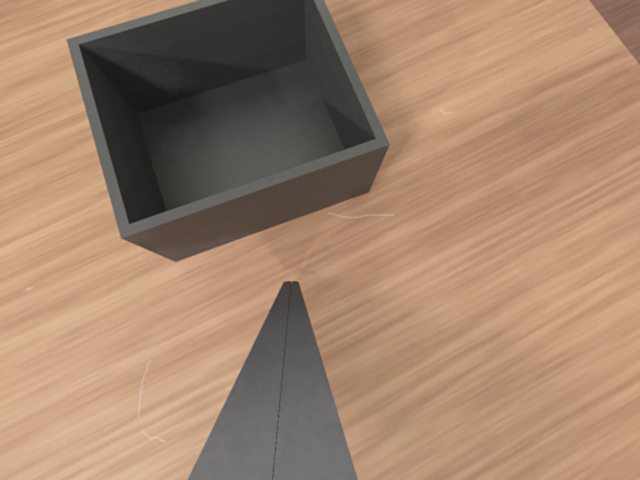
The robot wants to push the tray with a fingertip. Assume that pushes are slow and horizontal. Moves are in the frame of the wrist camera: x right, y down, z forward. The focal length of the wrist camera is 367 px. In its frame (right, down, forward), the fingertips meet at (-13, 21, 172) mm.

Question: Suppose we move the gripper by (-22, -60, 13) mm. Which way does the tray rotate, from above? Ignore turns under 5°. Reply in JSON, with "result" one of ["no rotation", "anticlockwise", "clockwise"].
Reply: {"result": "no rotation"}

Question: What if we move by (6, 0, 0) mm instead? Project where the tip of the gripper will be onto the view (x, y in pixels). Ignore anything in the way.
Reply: (304, 285)
